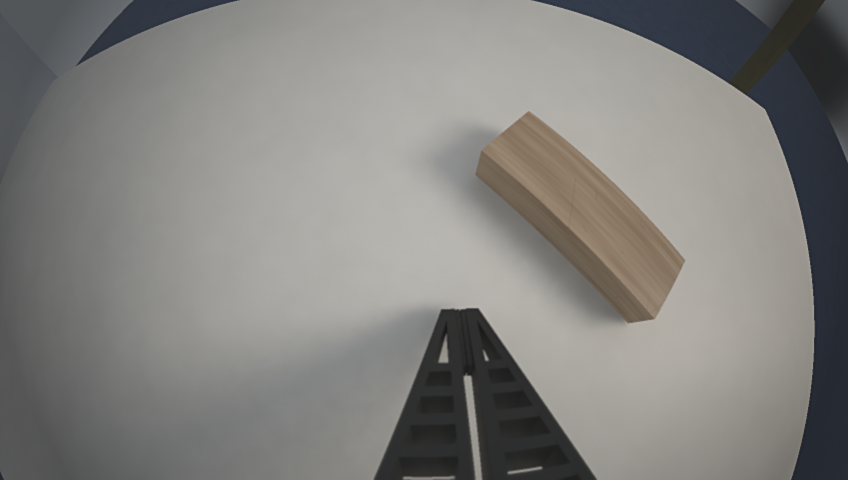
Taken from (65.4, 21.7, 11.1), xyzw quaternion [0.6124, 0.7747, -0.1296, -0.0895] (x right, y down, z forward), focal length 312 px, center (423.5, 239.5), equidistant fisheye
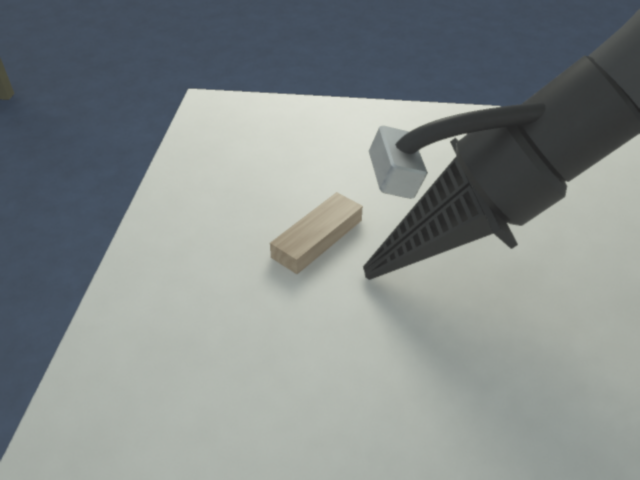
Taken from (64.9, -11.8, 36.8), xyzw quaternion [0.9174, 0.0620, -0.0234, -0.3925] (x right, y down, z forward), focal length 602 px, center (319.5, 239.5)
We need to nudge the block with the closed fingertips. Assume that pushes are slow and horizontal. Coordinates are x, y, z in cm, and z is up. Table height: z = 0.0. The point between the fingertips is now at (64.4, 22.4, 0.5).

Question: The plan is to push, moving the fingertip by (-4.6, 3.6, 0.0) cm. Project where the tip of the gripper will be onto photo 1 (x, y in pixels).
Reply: (571, 215)

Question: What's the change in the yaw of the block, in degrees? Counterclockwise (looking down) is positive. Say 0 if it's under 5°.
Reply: -7
